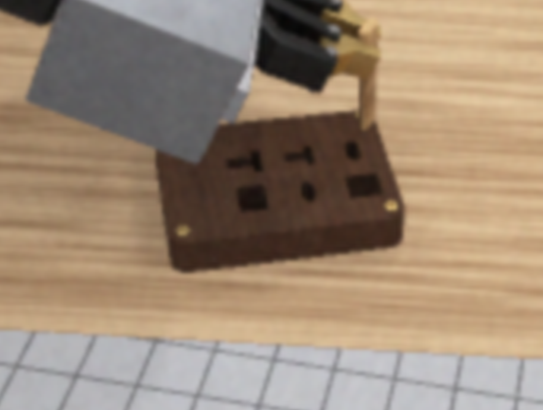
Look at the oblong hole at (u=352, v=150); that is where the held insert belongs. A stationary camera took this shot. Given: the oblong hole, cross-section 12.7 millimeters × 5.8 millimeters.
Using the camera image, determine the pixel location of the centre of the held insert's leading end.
(367, 121)
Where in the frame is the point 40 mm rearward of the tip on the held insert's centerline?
(368, 42)
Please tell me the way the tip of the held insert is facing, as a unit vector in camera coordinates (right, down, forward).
[-0.04, 0.78, 0.62]
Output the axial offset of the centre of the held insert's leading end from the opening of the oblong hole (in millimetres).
2.7 mm
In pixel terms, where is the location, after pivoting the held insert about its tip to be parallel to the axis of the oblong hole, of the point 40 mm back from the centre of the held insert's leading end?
(370, 40)
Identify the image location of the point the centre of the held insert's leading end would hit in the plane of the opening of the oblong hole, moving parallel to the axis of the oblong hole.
(367, 126)
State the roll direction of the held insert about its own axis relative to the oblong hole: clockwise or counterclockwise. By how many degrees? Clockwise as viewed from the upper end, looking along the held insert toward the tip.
Hard to tell from this view: probably between 74.0° clockwise and 31.0° clockwise. I'd look again from closer, or from another side.
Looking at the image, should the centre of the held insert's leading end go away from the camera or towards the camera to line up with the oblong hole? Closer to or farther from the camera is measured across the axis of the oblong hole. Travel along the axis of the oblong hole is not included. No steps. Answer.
towards
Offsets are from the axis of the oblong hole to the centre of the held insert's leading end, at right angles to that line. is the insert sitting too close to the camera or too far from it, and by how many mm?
too far from the camera, 15.8 mm
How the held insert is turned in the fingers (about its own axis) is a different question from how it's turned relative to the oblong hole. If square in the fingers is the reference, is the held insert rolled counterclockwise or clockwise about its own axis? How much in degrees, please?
Can't tell exactly from this view: somewhere between 39.0° clockwise and 4.0° counterclockwise. A closer look or another angle would help.
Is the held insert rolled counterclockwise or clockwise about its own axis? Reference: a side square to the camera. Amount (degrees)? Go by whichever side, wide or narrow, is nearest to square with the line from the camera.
Unclear from this view: somewhere between 48.0° clockwise and 6.0° clockwise. A closer look or another angle would help.
